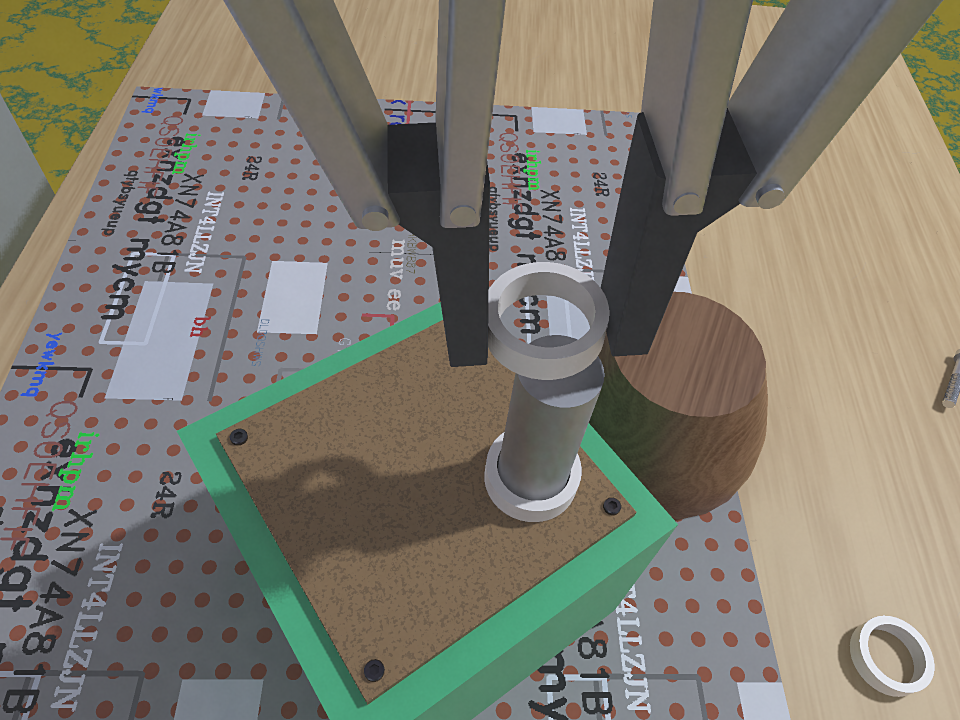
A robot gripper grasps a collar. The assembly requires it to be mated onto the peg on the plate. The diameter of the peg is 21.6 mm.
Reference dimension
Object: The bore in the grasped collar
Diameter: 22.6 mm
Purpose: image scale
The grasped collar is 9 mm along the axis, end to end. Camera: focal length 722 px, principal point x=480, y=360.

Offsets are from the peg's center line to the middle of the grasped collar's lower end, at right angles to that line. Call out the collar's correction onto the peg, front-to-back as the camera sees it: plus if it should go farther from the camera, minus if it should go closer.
-5.0 mm

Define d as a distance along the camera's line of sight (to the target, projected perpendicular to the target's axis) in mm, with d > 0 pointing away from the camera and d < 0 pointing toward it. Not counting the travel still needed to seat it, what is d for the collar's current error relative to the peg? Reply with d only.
5.0

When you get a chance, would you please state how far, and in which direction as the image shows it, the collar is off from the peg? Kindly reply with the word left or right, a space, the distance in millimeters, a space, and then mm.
left 6.3 mm

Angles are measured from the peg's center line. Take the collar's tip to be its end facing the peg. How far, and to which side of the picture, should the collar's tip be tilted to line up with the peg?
3.6° to the left

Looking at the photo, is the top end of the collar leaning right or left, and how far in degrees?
Left, 3.6°

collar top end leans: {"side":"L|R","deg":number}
{"side":"L","deg":3.6}
